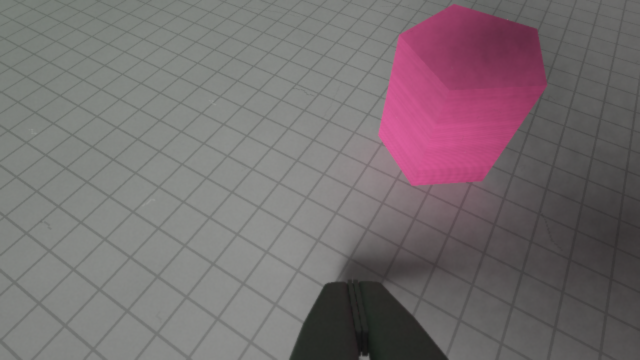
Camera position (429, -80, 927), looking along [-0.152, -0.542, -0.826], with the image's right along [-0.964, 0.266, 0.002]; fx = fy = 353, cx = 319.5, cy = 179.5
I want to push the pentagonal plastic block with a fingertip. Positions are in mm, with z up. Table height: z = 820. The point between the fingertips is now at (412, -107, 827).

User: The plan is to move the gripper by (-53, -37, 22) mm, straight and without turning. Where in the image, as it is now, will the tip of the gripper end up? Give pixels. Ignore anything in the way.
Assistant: (482, 108)

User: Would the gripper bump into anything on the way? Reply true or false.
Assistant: true
